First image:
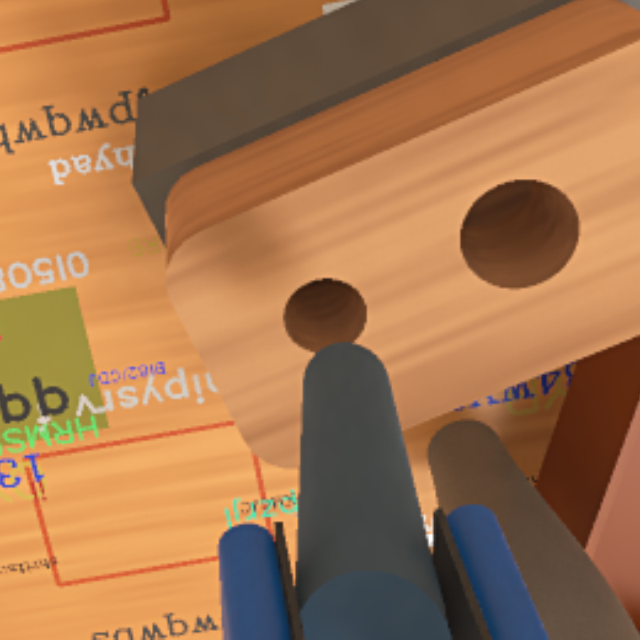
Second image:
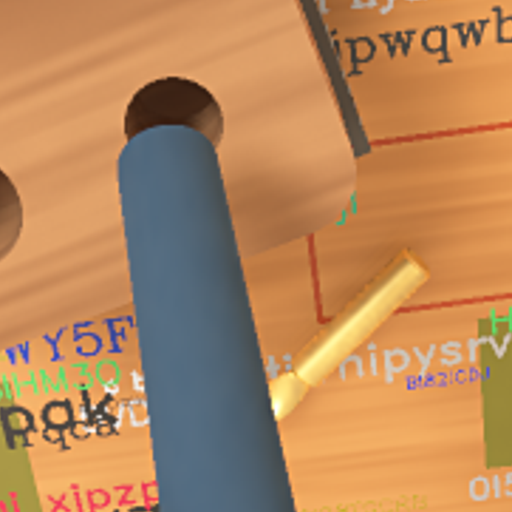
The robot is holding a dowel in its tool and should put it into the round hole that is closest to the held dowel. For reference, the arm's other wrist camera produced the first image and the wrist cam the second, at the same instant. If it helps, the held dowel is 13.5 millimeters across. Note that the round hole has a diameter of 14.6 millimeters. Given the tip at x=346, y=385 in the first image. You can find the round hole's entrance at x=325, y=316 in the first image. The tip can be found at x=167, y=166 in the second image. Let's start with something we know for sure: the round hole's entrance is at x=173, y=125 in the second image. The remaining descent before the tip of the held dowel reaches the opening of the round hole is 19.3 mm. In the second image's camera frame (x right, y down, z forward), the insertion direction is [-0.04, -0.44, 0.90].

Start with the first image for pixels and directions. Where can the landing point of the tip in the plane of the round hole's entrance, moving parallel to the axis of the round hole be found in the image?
x=327, y=321
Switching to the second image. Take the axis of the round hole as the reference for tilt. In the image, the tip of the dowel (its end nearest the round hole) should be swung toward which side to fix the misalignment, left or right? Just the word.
right
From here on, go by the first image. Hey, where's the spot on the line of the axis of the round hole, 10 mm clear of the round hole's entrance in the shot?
x=334, y=347
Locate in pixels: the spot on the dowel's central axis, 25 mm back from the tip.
x=351, y=438
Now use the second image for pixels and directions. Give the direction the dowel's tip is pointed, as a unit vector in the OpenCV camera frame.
[-0.16, -0.69, 0.71]
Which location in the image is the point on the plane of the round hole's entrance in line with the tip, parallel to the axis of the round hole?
x=170, y=118
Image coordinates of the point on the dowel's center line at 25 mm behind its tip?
x=190, y=298
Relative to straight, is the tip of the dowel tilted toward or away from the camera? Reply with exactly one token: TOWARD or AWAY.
TOWARD
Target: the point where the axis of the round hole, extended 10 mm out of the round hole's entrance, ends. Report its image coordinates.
x=172, y=149
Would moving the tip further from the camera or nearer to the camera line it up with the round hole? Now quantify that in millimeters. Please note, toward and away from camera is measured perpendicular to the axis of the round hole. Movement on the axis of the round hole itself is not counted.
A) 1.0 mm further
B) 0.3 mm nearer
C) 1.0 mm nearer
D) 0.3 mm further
A
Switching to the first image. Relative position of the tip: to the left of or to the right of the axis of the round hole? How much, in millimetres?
0.2 mm right
